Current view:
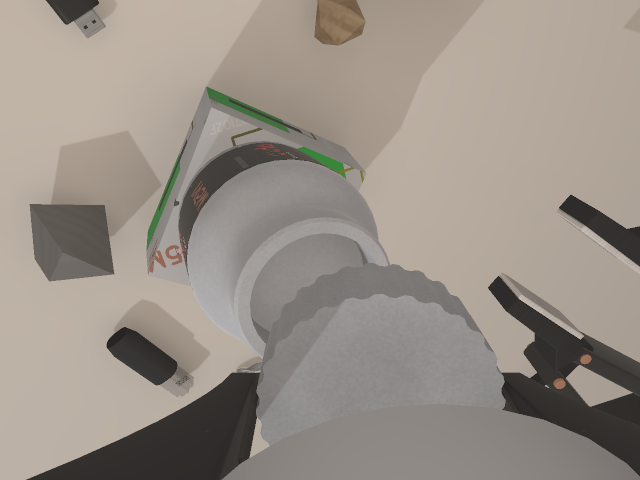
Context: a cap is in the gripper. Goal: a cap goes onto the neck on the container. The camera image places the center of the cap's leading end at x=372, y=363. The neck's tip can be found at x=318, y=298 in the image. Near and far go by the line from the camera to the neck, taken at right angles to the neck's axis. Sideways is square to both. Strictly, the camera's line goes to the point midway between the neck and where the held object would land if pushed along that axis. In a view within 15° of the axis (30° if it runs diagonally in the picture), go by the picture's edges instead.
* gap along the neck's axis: 26.4 mm
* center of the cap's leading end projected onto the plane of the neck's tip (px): x=333, y=312
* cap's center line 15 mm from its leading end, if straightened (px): x=402, y=403
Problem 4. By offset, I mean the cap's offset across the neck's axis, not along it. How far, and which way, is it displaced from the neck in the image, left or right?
1.0 mm right
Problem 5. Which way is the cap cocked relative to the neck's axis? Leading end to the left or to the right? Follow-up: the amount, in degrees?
right, 14.5°
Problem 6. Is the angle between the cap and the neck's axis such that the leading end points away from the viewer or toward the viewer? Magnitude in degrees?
away, 12.9°
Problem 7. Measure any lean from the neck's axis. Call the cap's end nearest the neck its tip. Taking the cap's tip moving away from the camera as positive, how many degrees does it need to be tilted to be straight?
-12.9°
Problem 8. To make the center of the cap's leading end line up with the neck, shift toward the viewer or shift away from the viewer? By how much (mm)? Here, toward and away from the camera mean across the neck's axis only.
toward, 6.8 mm
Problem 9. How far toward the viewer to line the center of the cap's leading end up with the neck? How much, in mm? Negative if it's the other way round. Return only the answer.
6.8
